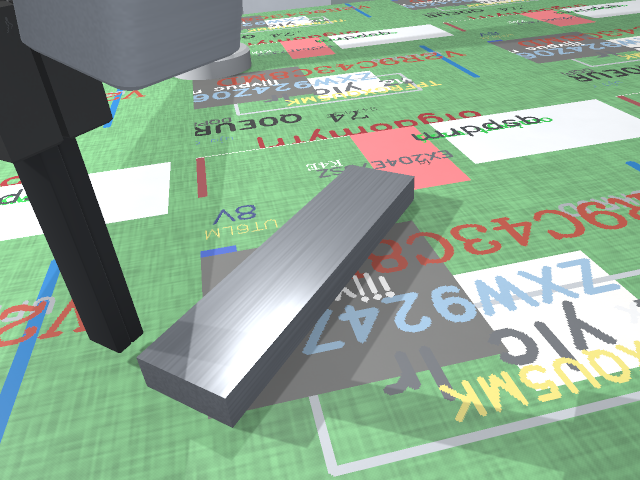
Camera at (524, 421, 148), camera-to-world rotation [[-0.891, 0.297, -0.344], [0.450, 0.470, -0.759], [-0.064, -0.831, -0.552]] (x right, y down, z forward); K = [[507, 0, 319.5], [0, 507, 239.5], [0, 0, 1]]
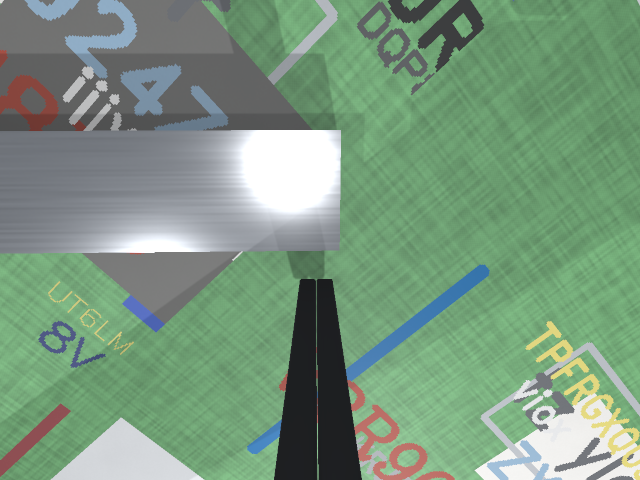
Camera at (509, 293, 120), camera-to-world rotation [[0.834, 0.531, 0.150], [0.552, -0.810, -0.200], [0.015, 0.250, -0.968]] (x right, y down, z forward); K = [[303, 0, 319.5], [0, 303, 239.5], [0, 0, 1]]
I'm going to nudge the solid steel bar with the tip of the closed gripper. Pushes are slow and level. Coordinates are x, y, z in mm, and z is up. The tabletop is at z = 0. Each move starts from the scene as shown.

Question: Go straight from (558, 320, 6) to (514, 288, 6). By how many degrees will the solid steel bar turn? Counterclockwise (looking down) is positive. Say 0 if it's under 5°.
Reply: 0

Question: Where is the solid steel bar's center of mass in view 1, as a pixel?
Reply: (307, 260)

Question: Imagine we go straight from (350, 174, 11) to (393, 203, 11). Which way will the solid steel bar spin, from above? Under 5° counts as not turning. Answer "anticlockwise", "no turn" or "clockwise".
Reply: no turn

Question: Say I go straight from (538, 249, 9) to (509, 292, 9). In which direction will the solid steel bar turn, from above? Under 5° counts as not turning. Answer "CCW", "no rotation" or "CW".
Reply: CCW

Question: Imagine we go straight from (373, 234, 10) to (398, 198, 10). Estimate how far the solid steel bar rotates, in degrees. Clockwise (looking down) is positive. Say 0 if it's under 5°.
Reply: -18
